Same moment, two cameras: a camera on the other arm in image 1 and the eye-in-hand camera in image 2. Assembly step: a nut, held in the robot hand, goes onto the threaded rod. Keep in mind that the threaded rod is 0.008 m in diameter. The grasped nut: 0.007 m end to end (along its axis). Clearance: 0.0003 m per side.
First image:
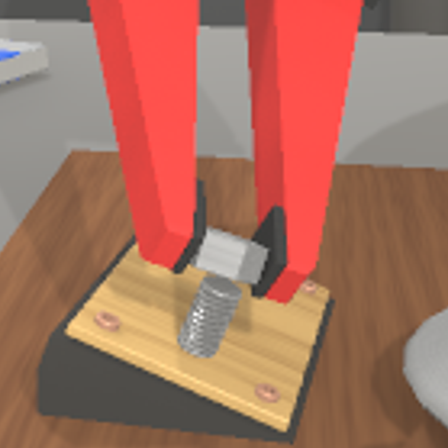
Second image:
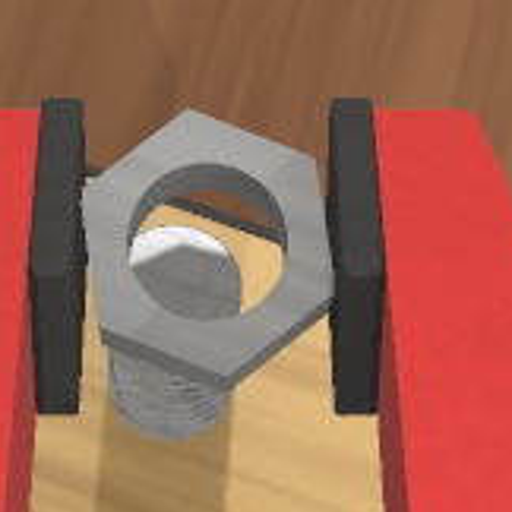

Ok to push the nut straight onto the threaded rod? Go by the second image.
Not yet. Tilt the nut's rear end 18° away from the viewer, pivoting on its leading end. Move the nut 1.8 mm to the left. Then guide it straight on.
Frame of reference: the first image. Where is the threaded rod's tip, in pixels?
[222, 285]
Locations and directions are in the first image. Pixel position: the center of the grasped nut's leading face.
[218, 272]
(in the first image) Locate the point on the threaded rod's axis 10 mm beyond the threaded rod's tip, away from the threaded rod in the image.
[243, 237]
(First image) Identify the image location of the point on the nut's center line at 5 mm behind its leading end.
[227, 245]
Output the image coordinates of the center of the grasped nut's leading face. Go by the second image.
[206, 264]
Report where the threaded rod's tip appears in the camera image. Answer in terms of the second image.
[174, 281]
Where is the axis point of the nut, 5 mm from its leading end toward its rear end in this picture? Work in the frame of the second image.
[207, 247]
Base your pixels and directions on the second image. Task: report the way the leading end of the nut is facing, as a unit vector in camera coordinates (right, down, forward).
[-0.01, 0.23, 0.97]
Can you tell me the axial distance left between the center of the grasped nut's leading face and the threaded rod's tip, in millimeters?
2.2 mm
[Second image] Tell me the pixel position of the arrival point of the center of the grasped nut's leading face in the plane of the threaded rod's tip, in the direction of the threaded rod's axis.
[205, 283]
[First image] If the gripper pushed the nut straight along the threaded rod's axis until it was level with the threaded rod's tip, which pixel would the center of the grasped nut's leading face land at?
[213, 282]
